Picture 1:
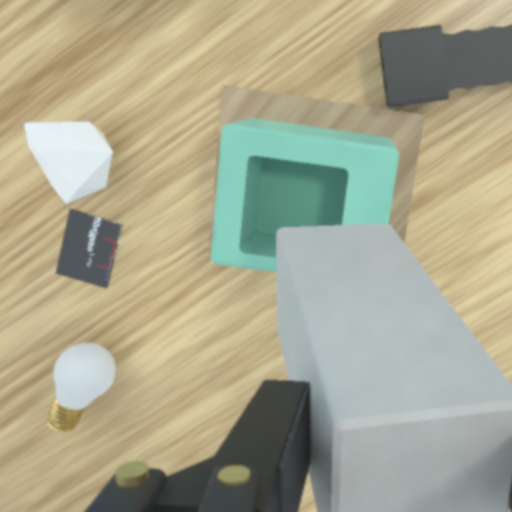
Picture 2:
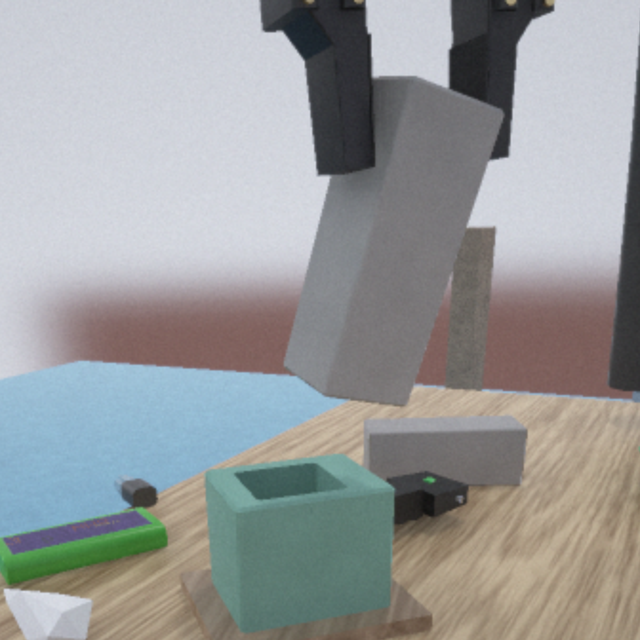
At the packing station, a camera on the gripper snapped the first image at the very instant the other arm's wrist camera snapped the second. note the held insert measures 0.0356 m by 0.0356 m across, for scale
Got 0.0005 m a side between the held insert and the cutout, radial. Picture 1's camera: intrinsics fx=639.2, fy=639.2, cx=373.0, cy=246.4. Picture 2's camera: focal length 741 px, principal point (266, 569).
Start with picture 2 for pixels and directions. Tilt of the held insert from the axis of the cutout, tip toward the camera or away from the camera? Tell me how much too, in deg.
1 degree away
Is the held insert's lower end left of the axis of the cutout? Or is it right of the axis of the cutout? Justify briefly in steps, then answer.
Tip at (343, 387), cutout at (288, 480)
Gap along the axis ≈ 36.8 mm
Pushed straight in, it lands at (342, 482)
Its miss has a component of 53.6 px right
Scale that way ≈ 2.56 px/mm
Offset = 53.6 / 2.56 = 20.9 mm
Final answer: Right
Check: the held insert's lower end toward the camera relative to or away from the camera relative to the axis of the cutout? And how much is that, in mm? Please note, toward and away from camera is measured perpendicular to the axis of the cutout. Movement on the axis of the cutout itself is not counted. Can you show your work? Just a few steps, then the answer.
Picture 2: tip at (343, 387), cutout at (288, 480)
Picture 1: tip at (333, 277), cutout at (293, 211)
Let g be the gap along the axis, d the offset away from picture 2's camera, and s the offset to the right in picture 2
s ≈ 20.9 mm
In picture 2 it looks 33.3 mm out along the axis: 0.95 g + 0.31 d - 0.01 s = 33.3
In picture 1 it looks 11.6 mm out along the axis: 0.22 g - 0.98 d - 0.03 s = 11.6
Solving: g = 36.7 mm, d = -4.2 mm
Final answer: 4.2 mm toward
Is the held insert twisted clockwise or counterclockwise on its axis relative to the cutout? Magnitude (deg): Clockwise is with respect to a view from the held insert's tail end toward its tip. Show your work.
Across its tip, its midline runs from (303, 381) to (380, 392)
Matched to the cutout, that would run from (301, 380) to (382, 394)
So it's rolled about 7° counterclockwise
Final answer: 7 degrees counterclockwise
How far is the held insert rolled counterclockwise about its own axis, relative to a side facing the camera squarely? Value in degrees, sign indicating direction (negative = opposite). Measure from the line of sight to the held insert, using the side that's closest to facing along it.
33
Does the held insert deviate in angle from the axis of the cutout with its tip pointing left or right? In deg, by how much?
16 degrees left
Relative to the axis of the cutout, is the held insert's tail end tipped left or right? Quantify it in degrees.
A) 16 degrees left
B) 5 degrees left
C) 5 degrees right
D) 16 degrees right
D
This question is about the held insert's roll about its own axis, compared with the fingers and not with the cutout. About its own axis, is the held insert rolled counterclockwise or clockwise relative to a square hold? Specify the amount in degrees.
2 degrees clockwise
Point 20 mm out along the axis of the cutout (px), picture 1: (286, 222)
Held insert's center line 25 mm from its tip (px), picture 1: (349, 314)
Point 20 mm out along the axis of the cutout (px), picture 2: (287, 430)
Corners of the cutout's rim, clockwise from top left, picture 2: (232, 472), (315, 462), (349, 487), (257, 500)
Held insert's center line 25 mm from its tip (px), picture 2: (363, 318)
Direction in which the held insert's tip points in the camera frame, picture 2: [-0.24, 0.86, 0.45]
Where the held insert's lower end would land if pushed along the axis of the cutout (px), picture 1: (338, 248)
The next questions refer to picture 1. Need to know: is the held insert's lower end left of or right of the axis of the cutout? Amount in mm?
16.2 mm right
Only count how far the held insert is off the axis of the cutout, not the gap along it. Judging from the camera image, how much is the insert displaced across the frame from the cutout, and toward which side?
16.2 mm toward the right
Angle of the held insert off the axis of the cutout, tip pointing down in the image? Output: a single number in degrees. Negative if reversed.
-9
